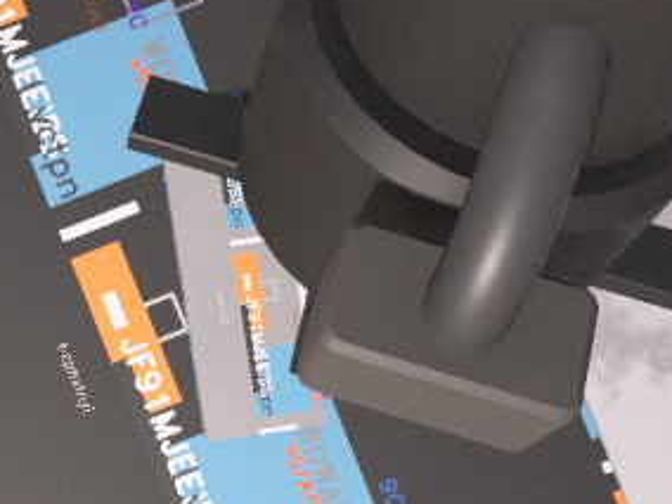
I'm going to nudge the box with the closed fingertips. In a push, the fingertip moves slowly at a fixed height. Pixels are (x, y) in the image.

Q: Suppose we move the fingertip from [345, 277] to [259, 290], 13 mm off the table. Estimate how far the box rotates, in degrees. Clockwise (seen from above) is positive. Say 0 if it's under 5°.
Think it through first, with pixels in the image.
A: In the image, it goes mostly left.
The center of mass is at [241, 291].
The push's line passes through the center of mass.
Pushing left, through the center of mass, slides it with almost no turn.
Answer: 0
